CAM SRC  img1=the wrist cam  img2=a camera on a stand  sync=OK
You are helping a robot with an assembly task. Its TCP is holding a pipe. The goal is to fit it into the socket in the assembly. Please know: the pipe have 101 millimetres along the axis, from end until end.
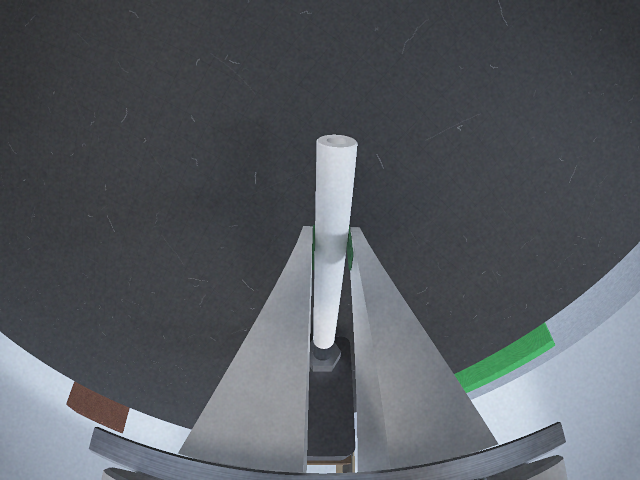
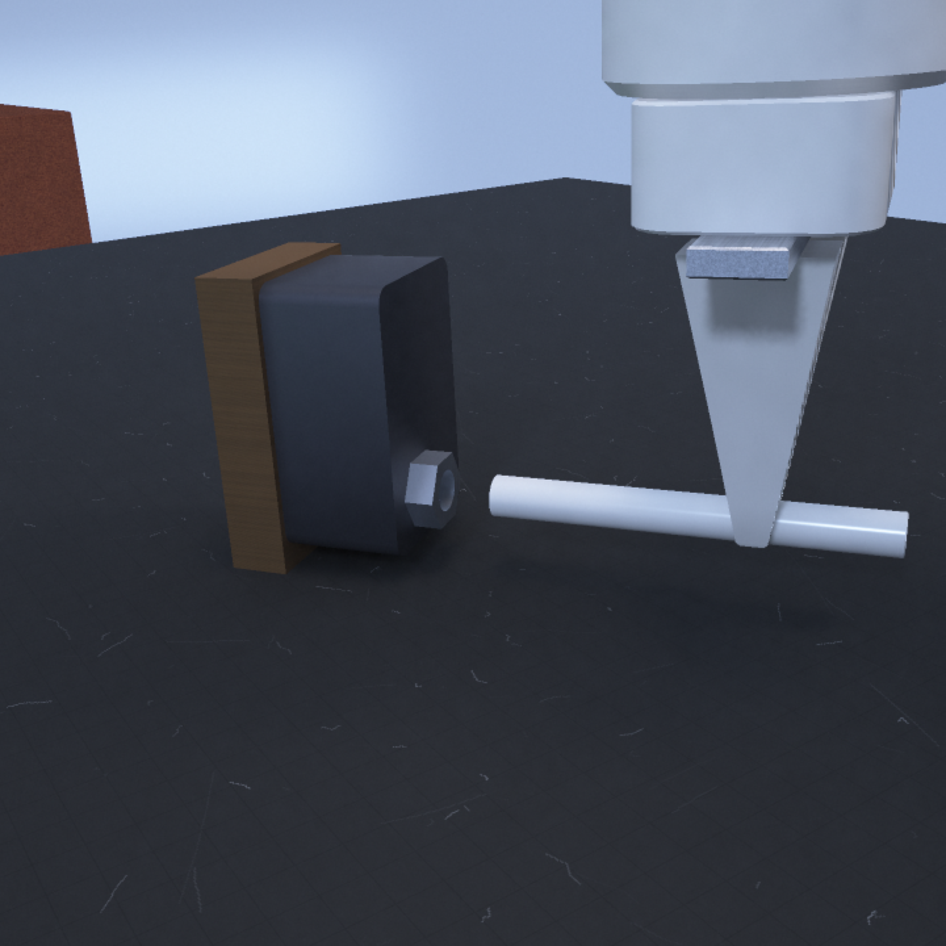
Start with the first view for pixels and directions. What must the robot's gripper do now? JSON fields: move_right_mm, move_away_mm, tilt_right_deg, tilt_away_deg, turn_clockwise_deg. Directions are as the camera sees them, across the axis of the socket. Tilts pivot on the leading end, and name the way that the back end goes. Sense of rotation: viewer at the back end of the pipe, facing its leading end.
{"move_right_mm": 0.0, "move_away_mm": -0.1, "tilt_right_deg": 0, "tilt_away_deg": 0, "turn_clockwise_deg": 0}
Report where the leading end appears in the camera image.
(323, 339)
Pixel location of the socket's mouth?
(322, 351)
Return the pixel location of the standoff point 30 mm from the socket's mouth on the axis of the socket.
(324, 323)
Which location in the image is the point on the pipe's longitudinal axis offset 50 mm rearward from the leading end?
(328, 273)
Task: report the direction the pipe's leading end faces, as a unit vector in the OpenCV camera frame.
[-0.01, 0.75, 0.66]
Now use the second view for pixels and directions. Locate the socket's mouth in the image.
(446, 490)
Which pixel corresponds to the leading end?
(496, 495)
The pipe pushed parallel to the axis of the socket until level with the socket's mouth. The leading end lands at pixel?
(446, 490)
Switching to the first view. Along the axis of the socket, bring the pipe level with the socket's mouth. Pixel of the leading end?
(322, 351)
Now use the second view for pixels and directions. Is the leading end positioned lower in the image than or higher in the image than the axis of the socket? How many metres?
Lower, 0.0001 m
